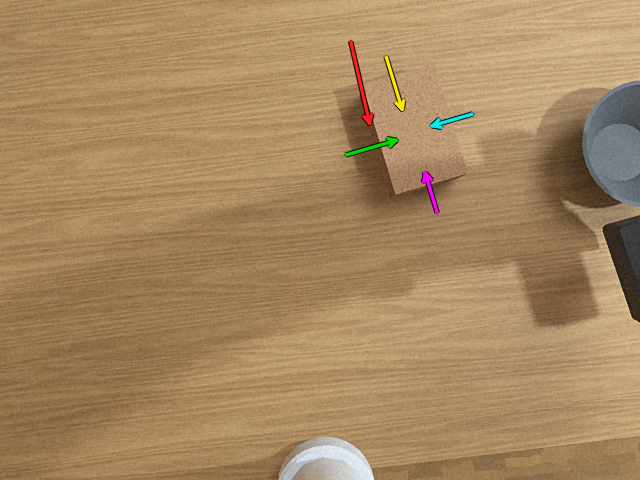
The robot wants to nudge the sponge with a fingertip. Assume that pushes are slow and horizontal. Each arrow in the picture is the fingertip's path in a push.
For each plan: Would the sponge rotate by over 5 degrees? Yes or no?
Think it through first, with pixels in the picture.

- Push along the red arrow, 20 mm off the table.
Center of mass: (411, 133)
Path: (350, 41) to (369, 123)
Looking along the push, its line passes 36 mm right of the center of mass.
Pushing on the right turns it counterclockwise.
Answer: Yes
